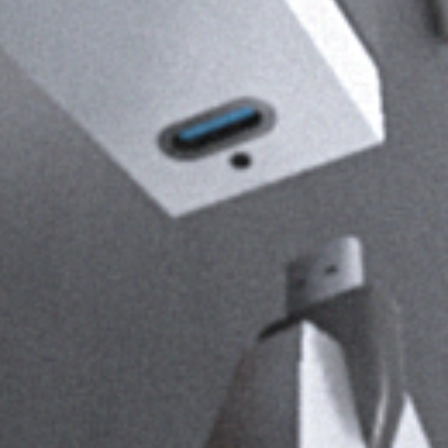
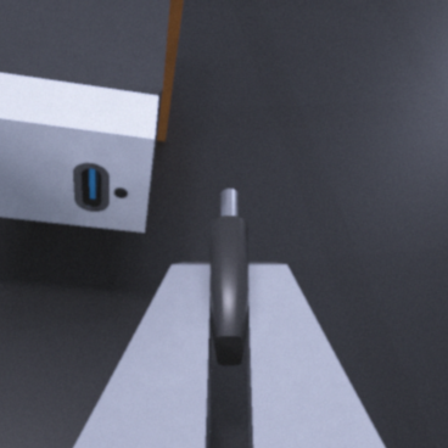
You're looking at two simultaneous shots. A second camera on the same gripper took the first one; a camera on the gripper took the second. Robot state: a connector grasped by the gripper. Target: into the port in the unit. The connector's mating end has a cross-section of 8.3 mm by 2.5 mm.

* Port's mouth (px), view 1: (216, 130)
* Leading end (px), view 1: (321, 254)
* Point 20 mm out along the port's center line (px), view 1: (217, 336)
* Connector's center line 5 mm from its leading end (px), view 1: (324, 297)
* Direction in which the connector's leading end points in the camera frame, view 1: [-0.02, -0.87, 0.50]
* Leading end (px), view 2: (229, 205)
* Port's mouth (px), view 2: (91, 188)
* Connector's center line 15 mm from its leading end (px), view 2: (229, 291)
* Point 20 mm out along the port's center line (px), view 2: (73, 309)
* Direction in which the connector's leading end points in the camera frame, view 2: [0.00, -0.86, 0.51]
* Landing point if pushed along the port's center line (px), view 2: (229, 204)
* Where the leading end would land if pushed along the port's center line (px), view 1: (321, 253)
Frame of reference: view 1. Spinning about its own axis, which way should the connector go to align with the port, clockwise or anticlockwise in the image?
It should go clockwise.
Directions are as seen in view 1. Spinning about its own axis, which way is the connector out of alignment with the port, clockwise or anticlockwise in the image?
It's out anticlockwise.
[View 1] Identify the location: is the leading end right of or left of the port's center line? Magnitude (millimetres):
9.0 mm right
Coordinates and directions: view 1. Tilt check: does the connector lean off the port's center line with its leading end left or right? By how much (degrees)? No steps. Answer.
0°
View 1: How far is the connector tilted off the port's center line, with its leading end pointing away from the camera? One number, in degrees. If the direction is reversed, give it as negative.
0
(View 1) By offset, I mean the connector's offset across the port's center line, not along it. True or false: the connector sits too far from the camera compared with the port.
True
